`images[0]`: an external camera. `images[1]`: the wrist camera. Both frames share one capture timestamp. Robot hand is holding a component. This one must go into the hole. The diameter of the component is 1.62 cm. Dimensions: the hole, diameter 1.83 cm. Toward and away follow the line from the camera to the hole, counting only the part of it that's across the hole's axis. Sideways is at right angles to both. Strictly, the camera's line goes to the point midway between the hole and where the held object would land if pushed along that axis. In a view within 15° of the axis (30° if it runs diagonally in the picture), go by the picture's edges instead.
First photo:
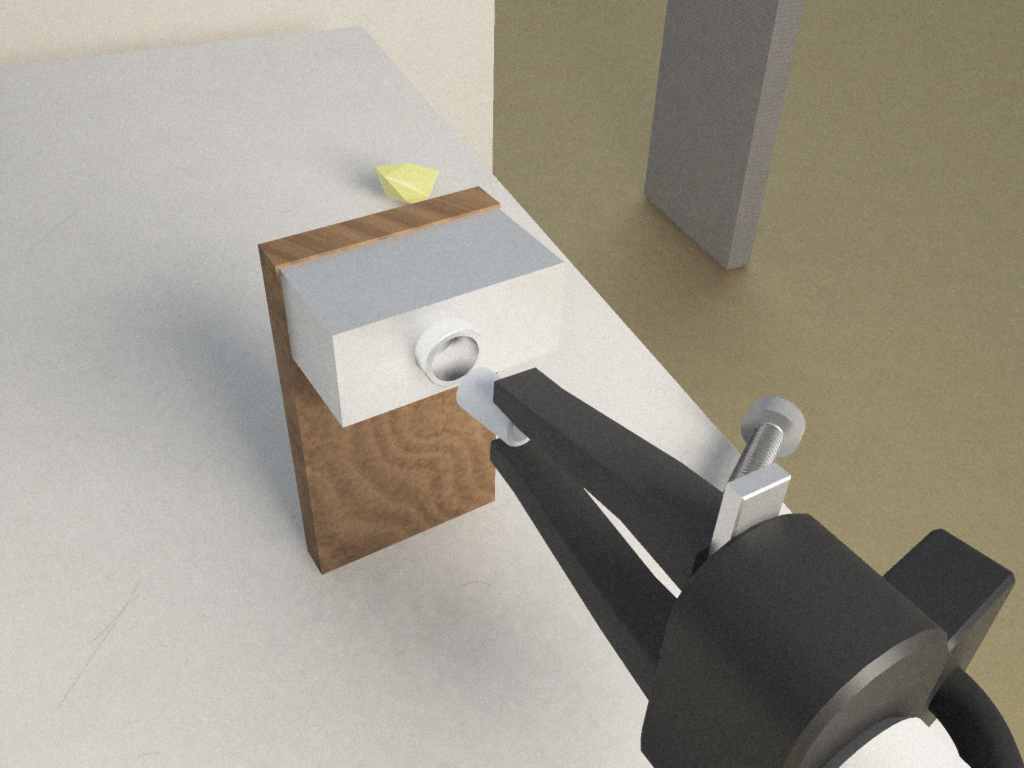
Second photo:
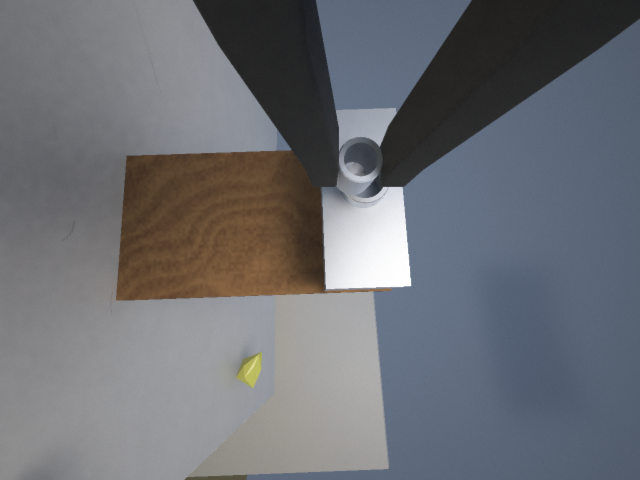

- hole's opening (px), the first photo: (455, 358)
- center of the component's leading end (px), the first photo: (475, 387)
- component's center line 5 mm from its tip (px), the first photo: (484, 394)
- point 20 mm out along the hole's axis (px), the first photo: (485, 391)
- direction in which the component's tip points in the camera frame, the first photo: [-0.65, -0.48, 0.59]
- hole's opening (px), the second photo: (364, 178)
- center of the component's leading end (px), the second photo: (352, 175)
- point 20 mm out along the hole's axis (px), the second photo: (371, 160)
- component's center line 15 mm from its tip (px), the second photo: (356, 167)
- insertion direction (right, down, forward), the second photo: [0.00, 0.17, 0.98]
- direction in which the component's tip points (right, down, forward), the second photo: [-0.02, 0.02, 1.00]
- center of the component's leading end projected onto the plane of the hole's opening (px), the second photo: (350, 183)
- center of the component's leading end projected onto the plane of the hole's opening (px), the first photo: (461, 372)

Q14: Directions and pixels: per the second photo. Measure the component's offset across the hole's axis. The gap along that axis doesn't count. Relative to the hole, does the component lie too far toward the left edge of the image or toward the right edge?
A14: It lies too far toward the left edge.

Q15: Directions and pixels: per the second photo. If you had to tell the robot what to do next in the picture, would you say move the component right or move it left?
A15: I'd say move it right.

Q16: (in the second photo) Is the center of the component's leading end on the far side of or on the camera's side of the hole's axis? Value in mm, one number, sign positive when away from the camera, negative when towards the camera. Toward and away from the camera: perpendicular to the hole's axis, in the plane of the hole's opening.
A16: -4.3

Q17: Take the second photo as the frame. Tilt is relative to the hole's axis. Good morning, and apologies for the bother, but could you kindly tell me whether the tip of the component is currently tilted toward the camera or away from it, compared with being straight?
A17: Away
